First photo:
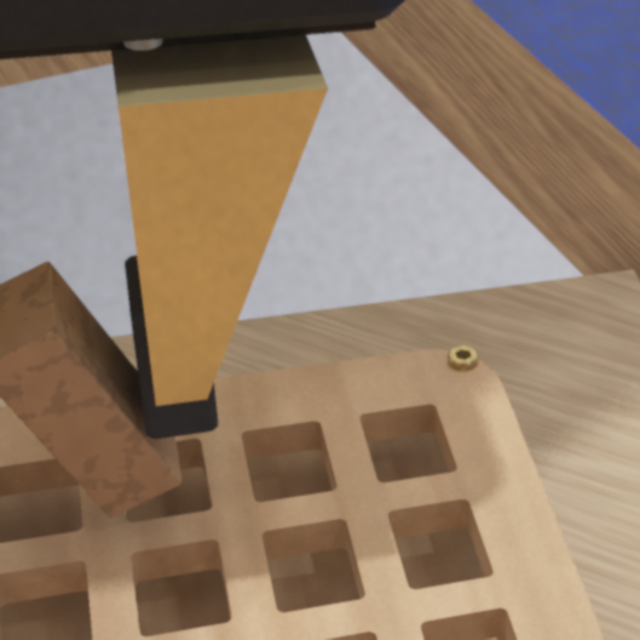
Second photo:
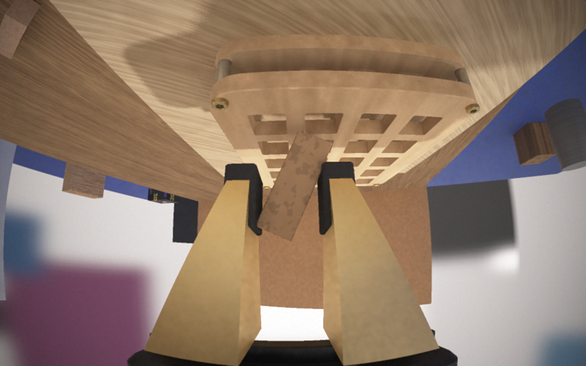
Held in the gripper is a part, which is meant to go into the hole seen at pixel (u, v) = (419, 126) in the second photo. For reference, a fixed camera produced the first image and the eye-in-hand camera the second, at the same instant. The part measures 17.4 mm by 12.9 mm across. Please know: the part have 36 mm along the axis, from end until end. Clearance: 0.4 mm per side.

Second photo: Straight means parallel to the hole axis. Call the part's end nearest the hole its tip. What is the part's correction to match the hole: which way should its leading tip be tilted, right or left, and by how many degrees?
Left, 24 degrees
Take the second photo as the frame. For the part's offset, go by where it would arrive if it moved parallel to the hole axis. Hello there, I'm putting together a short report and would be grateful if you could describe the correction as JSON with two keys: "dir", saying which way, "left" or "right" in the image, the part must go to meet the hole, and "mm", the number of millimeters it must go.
{"dir": "right", "mm": 42.8}
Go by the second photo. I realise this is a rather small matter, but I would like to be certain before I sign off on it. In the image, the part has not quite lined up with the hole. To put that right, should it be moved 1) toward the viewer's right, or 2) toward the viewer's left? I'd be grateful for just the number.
1
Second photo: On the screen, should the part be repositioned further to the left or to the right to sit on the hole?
It should be repositioned further to the right.
